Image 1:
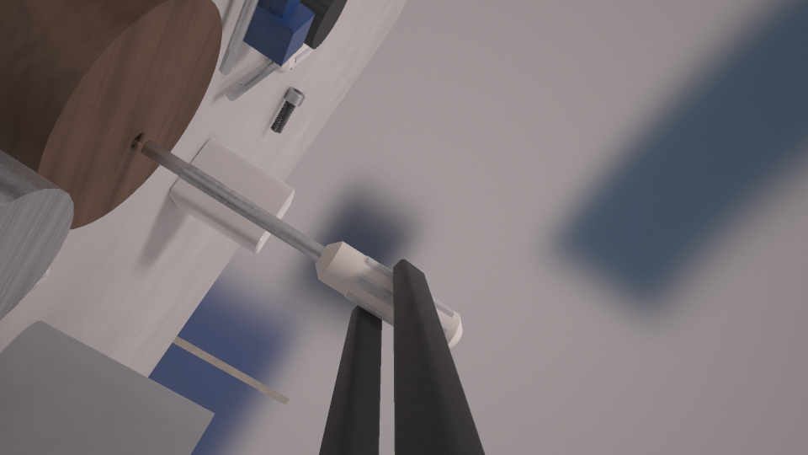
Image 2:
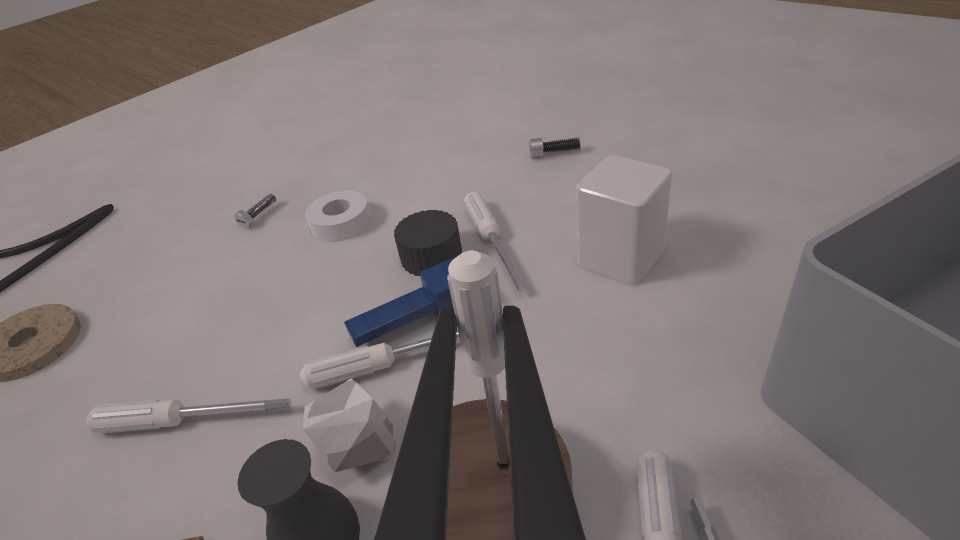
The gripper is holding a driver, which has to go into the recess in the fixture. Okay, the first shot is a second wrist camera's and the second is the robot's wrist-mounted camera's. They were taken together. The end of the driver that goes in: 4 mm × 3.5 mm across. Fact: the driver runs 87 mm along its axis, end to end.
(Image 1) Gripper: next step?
Turn the driver 6 deg anticlockwise, as seen from its rear end. Then guide it straight in.
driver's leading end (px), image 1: [146, 146]
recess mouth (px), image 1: [137, 141]
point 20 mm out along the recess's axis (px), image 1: [216, 189]
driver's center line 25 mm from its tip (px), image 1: [243, 206]
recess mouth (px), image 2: [503, 463]
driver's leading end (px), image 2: [503, 459]
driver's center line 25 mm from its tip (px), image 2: [495, 414]
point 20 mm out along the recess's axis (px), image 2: [498, 427]
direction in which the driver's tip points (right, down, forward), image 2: [0.12, 0.76, 0.64]
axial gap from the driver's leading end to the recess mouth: 2.1 mm
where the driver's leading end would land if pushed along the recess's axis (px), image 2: [503, 463]
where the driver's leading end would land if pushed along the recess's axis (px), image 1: [137, 141]
